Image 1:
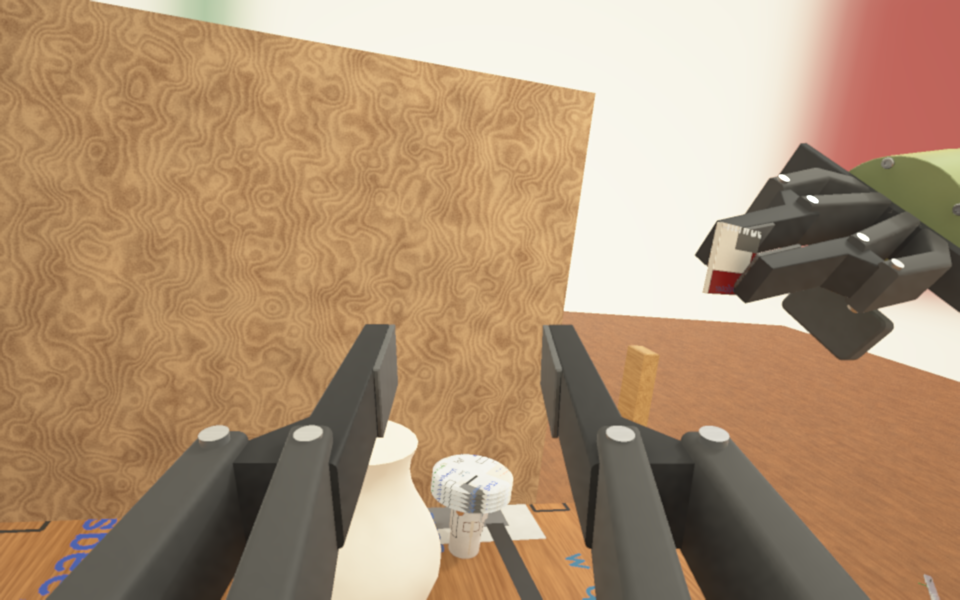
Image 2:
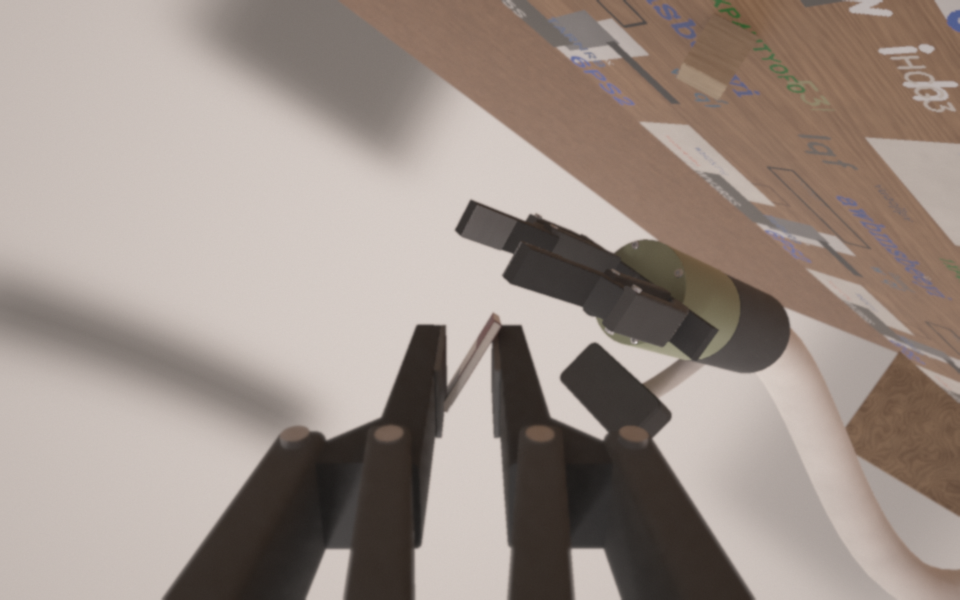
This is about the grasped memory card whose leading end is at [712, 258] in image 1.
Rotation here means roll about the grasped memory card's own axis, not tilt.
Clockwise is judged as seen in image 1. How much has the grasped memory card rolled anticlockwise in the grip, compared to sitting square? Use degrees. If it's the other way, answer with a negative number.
31.6

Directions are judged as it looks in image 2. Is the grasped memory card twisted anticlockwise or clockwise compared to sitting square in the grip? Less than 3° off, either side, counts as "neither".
Clockwise
